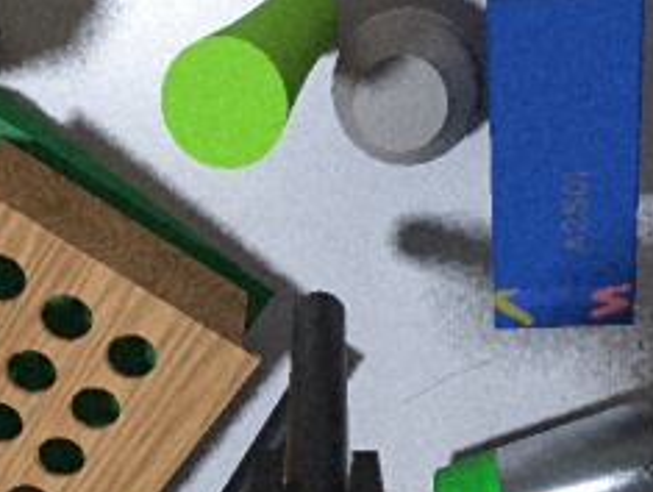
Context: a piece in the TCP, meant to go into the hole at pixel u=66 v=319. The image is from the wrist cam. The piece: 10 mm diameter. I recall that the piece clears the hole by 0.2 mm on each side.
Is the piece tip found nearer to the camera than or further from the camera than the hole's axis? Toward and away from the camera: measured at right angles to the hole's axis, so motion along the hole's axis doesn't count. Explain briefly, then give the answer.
Tip at (319, 315), hole at (66, 319)
Gap along the axis ≈ 13.5 mm
Pushed straight in, it lands at (319, 283)
Its miss has a component of 86.6 px nearer to the camera
Scale that way ≈ 4.55 px/mm
Offset = 86.6 / 4.55 = 19.0 mm
=> nearer
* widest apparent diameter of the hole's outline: 53 px
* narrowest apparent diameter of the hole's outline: 45 px
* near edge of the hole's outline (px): (69, 296)
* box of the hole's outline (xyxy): [41, 296, 92, 342]
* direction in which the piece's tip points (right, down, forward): [0.03, -0.60, 0.80]
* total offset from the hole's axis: 51.2 mm
